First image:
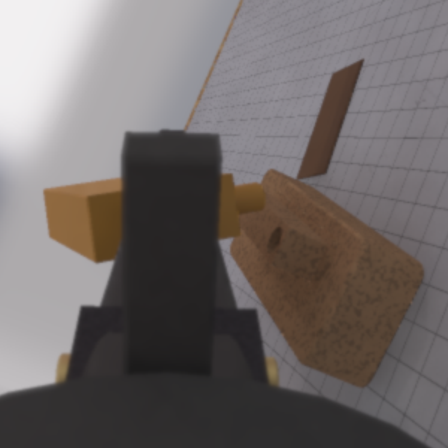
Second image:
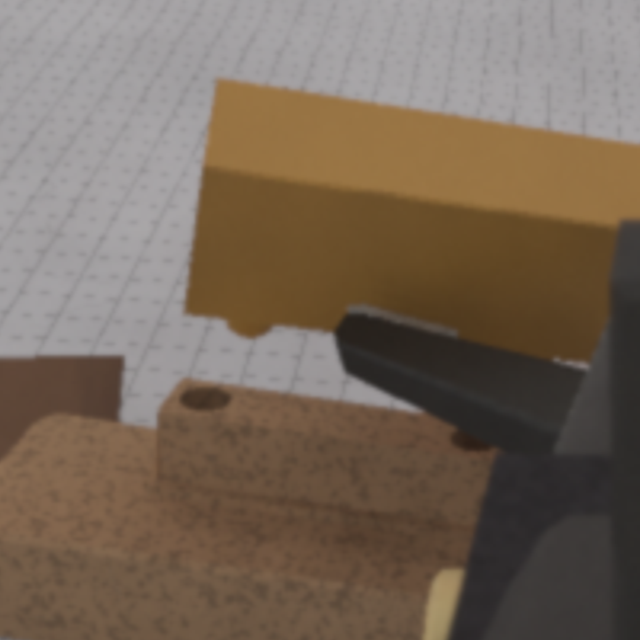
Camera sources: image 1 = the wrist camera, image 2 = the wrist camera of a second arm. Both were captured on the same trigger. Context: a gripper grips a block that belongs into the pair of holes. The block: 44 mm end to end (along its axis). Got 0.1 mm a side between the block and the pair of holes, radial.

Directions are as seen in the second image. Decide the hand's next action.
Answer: Swing the block's rear end 7 deg to the left and 32 deg away from the viewer, pivoting on its leading end. Roll it 14 deg clockwise, as seen from its rear end. Move the block 7 mm to the left and 3 mm toward the viewer. Then push it straight in.
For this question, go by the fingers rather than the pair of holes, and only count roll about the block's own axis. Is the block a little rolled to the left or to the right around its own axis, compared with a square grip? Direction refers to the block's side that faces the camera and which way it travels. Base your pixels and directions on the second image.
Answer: right
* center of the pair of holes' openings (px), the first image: (255, 218)
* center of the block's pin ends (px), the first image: (227, 193)
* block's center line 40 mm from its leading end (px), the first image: (82, 217)
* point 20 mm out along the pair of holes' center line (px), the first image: (192, 191)
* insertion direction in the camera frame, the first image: [0.90, 0.41, 0.18]
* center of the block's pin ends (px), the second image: (391, 336)
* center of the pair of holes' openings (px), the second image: (340, 418)
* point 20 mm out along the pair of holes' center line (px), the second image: (346, 295)
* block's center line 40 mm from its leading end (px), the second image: (440, 176)
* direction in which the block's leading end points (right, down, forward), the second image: [-0.31, 0.56, 0.77]
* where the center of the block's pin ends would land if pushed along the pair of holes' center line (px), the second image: (386, 411)
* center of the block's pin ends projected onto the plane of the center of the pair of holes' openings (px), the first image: (267, 211)
